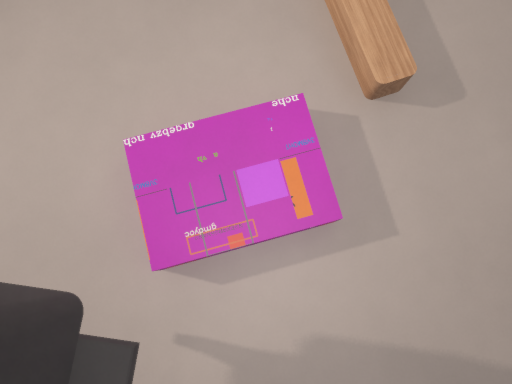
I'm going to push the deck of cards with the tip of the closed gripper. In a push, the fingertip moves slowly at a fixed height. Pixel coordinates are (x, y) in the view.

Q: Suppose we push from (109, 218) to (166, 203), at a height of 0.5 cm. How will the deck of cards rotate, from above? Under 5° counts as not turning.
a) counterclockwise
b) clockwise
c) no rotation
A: c
